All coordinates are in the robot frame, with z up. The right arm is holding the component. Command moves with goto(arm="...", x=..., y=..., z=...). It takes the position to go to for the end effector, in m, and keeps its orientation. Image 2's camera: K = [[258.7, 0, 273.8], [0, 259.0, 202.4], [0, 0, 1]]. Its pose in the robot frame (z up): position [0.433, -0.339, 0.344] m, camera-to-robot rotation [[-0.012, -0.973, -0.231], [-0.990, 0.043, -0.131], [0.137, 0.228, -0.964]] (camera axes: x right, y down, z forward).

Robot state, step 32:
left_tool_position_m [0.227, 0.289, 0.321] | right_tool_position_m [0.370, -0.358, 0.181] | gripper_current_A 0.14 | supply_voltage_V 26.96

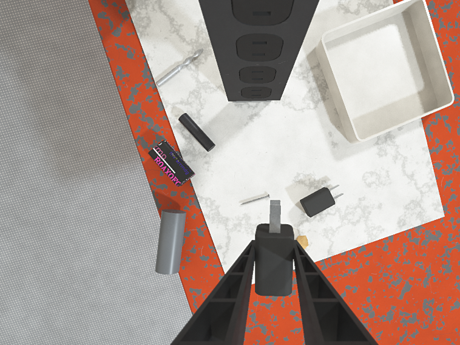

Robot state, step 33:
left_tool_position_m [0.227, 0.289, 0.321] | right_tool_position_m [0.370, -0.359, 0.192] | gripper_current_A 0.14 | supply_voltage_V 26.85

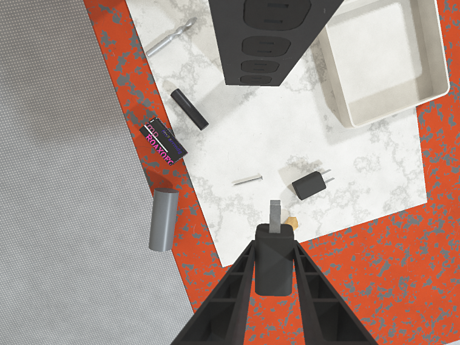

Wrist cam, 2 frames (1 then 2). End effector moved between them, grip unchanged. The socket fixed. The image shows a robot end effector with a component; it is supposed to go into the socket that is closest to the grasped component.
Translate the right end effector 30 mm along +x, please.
goto(arm="right", x=0.400, y=-0.359, z=0.192)

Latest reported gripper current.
0.14 A
